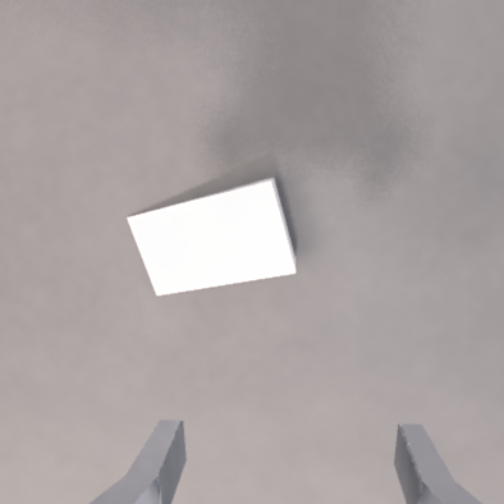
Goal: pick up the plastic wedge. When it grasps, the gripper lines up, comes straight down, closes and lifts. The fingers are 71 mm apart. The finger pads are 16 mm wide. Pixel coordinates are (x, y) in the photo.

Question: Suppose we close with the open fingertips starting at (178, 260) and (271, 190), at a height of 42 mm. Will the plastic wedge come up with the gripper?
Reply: No
